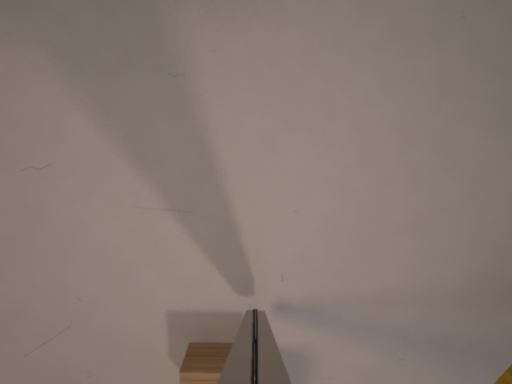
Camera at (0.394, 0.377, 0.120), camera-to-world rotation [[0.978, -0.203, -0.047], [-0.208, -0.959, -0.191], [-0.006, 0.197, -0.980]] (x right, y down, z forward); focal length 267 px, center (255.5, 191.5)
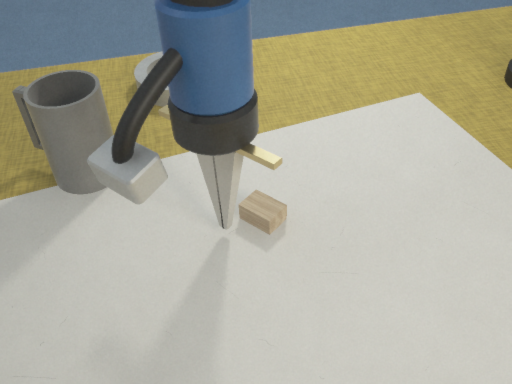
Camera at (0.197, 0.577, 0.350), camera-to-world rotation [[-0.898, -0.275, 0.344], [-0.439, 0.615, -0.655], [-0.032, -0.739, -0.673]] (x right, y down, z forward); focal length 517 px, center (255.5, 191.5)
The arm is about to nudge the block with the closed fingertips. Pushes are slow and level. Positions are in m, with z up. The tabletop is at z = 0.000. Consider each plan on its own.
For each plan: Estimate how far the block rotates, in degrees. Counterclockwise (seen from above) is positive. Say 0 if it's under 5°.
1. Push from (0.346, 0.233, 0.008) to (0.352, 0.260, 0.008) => 0
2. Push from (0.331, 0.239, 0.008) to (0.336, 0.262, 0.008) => -17
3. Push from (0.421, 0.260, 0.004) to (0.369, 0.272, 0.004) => 7
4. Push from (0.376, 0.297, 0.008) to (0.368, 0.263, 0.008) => -33
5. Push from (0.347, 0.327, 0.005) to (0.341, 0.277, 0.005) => 16
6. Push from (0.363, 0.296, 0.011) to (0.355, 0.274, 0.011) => 0
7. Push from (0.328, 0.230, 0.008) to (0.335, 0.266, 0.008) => -25
